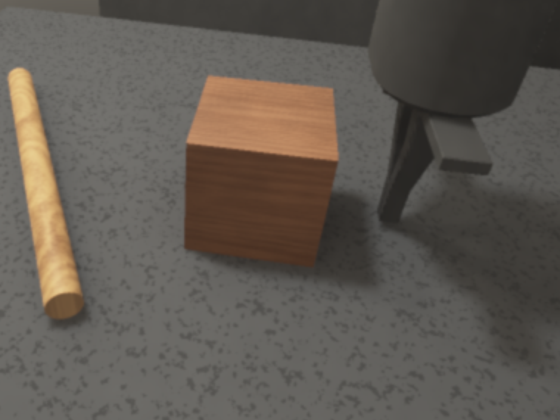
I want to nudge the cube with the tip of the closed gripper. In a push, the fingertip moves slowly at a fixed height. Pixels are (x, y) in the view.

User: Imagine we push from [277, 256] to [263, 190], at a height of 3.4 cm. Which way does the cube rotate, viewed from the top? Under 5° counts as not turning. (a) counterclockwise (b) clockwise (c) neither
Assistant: c
